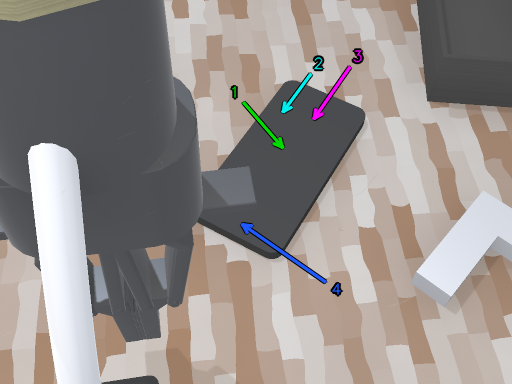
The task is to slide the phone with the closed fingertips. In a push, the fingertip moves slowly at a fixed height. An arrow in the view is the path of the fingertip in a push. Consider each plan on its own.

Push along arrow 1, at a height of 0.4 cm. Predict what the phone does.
It slides, and turns clockwise by about 15° (seen from above).

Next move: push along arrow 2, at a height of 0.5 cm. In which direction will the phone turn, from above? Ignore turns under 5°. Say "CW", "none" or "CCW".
CCW
